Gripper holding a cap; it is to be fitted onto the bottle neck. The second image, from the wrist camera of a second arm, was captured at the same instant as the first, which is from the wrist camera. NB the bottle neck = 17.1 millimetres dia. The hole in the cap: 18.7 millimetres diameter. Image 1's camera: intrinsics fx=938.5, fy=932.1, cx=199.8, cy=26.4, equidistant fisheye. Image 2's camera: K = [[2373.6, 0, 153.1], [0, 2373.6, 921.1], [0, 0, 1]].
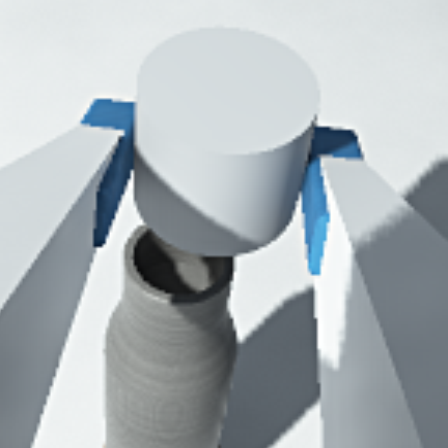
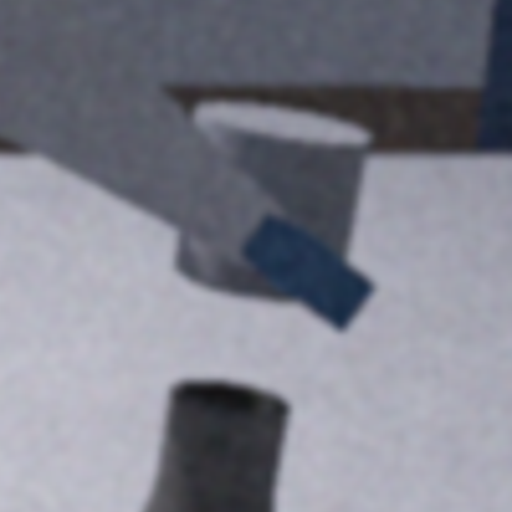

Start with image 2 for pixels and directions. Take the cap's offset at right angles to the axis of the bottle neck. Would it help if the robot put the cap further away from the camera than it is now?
Yes
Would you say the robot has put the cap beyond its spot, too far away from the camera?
No
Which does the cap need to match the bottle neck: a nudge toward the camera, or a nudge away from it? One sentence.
It needs a nudge away from the camera.
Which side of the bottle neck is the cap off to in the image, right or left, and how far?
Right, 1.0 mm
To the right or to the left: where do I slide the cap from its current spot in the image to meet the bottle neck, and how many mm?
To the left, 1.0 mm
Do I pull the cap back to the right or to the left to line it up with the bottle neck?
left
